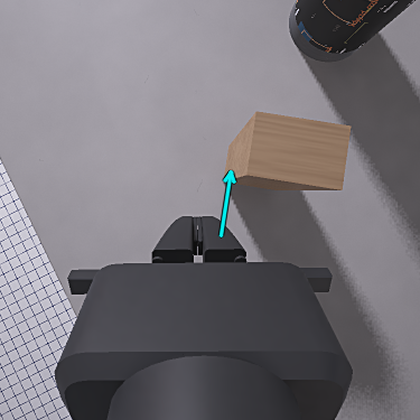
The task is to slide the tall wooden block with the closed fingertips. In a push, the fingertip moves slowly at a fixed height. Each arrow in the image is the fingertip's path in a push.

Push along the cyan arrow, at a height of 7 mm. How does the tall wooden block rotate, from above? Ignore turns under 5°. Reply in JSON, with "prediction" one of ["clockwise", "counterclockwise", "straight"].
{"prediction": "clockwise"}
